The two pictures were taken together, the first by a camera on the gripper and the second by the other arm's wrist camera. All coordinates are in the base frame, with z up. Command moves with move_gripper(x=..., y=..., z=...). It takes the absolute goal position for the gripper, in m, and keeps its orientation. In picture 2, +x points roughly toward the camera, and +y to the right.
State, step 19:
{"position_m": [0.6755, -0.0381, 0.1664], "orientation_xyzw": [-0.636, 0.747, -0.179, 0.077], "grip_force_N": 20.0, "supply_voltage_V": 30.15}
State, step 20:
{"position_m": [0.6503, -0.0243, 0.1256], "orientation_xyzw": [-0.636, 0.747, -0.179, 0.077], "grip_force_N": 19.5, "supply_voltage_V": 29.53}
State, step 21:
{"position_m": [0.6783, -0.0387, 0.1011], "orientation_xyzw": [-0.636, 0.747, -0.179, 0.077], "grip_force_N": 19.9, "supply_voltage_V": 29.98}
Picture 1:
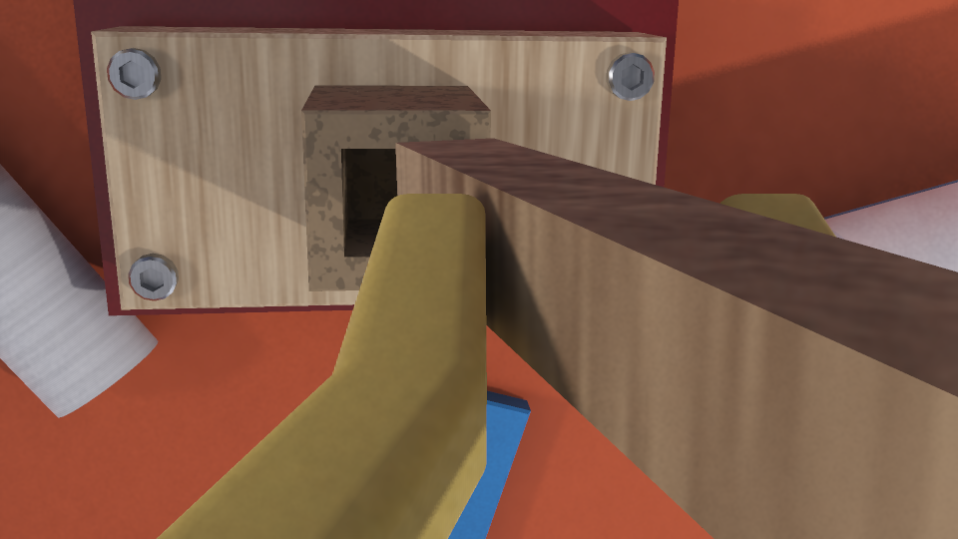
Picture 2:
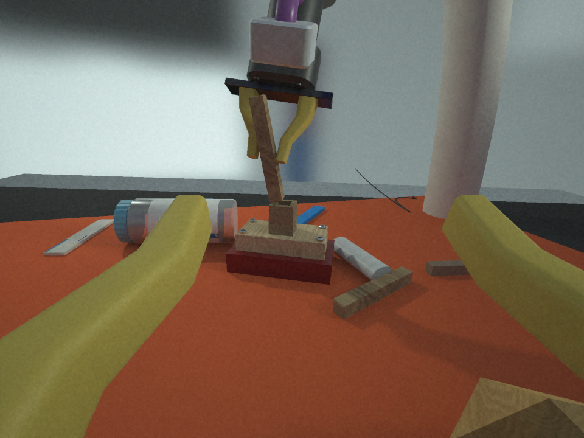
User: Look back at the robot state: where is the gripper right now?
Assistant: [0.6783, -0.0387, 0.1011]
